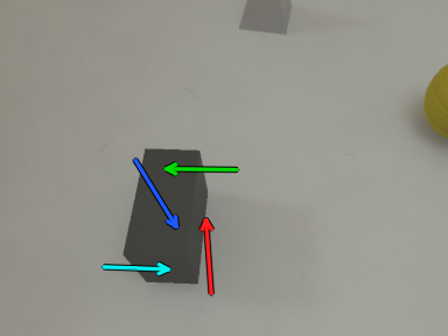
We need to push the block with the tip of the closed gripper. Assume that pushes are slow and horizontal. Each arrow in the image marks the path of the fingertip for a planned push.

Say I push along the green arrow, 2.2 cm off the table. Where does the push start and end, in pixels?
From (236, 169) to (166, 168)

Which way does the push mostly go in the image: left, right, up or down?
left

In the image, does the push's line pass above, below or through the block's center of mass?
Above it

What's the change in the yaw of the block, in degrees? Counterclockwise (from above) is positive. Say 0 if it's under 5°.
45
